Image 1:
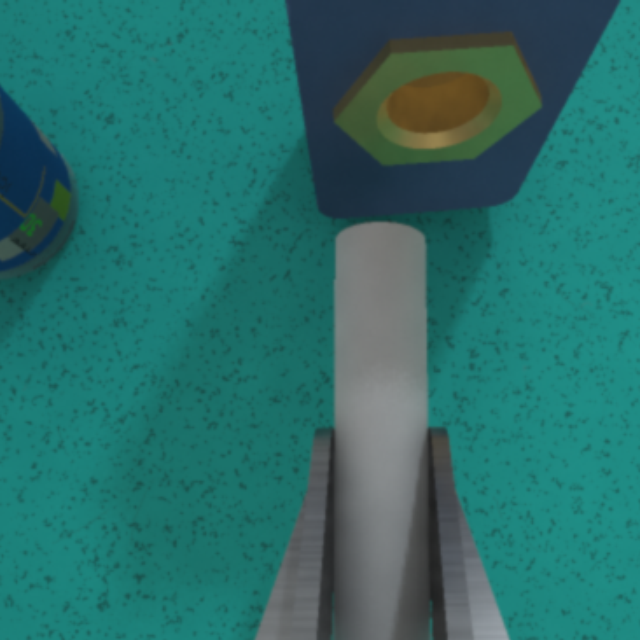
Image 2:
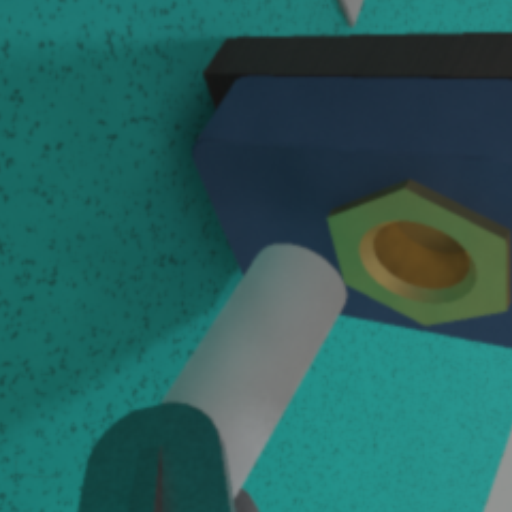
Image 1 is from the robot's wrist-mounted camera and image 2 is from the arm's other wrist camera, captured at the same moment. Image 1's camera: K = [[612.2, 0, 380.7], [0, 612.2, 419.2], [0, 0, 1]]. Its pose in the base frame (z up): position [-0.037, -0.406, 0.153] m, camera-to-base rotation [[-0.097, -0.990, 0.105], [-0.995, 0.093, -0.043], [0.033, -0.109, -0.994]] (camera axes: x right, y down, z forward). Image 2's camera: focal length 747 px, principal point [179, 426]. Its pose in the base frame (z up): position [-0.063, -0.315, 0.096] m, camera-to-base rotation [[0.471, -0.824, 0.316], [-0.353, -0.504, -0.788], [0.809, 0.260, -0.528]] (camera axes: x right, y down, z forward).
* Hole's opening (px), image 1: [438, 114]
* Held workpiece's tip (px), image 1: [380, 242]
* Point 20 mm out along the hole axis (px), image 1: [451, 220]
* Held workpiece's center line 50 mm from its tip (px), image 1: [381, 498]
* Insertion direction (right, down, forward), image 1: [-0.10, -0.99, 0.11]
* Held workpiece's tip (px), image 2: [299, 282]
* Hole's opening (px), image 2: [416, 264]
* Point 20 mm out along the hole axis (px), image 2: [374, 348]
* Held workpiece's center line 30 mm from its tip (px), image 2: [220, 412]
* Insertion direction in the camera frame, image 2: [0.47, -0.82, 0.32]
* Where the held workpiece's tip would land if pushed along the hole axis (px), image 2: [338, 210]
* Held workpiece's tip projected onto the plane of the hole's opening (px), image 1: [371, 158]

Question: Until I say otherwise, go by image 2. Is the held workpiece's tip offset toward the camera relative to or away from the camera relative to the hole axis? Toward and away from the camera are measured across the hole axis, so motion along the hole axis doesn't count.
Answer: Toward

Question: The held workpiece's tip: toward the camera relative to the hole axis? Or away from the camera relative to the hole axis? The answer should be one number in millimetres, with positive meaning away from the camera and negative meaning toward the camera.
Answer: -4.5

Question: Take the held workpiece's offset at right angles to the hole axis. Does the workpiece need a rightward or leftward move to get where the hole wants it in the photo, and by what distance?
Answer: Rightward, 17.2 mm

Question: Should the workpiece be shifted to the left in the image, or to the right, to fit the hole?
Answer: It should be shifted to the right.

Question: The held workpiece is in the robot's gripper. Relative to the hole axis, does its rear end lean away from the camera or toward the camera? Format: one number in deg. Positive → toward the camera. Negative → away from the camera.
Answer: 5

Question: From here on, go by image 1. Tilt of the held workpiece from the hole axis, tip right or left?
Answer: Right
